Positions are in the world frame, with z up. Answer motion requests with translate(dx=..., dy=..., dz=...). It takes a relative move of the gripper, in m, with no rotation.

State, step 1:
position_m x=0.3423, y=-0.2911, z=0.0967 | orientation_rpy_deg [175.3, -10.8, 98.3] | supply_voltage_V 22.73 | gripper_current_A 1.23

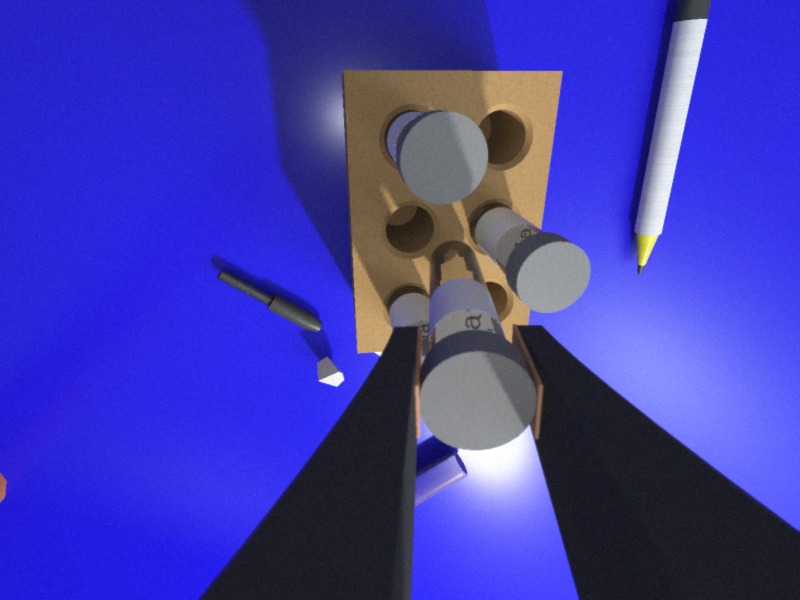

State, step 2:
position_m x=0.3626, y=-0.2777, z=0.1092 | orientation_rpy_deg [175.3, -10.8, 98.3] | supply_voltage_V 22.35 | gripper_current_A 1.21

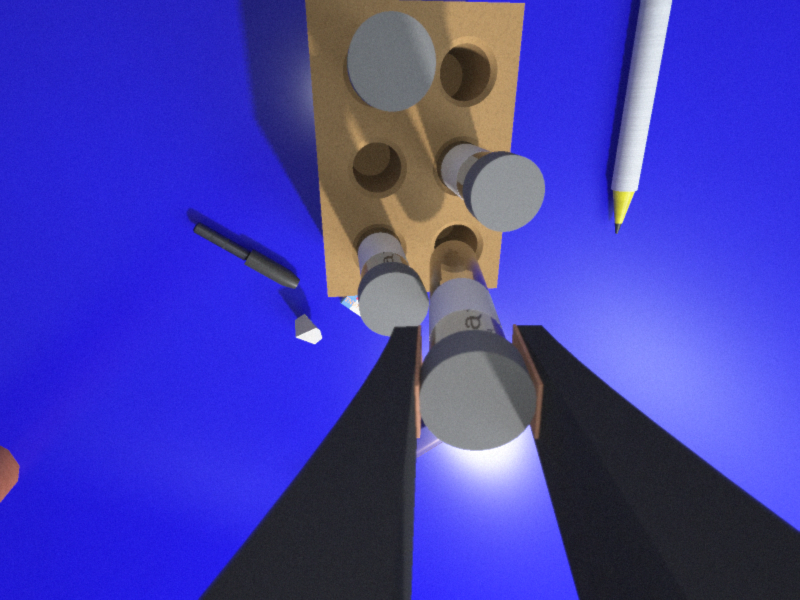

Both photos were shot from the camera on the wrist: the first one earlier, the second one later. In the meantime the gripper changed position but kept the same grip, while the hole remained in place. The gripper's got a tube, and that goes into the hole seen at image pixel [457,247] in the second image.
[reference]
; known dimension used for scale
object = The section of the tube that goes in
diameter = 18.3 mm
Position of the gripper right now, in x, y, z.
x=0.3626, y=-0.2777, z=0.1092
